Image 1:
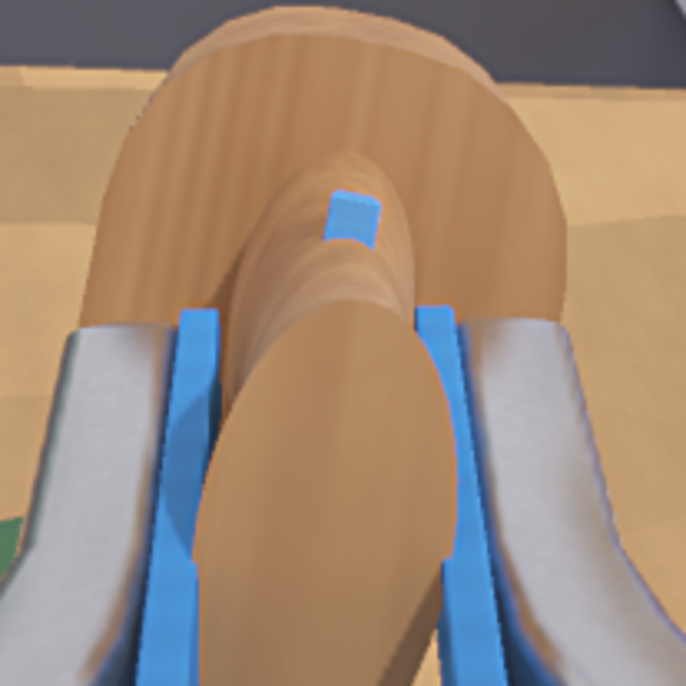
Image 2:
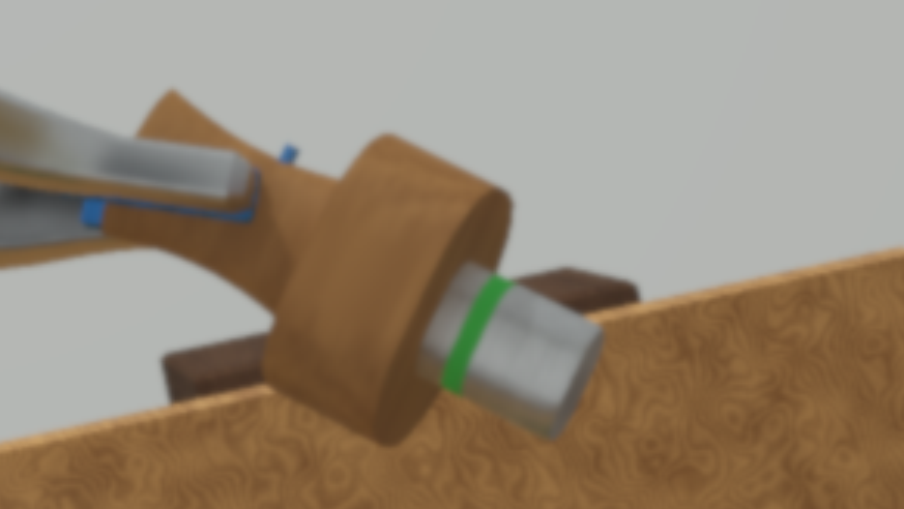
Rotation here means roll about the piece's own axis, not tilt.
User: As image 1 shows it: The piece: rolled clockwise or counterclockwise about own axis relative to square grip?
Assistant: clockwise

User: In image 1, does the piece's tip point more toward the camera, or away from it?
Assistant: away

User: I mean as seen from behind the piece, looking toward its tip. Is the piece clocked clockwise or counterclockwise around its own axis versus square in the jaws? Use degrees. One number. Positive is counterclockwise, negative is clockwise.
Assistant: -11

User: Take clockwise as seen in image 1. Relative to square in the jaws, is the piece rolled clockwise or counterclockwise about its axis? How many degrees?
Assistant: 11° clockwise

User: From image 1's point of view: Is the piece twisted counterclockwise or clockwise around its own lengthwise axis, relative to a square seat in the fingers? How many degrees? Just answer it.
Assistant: 11° clockwise
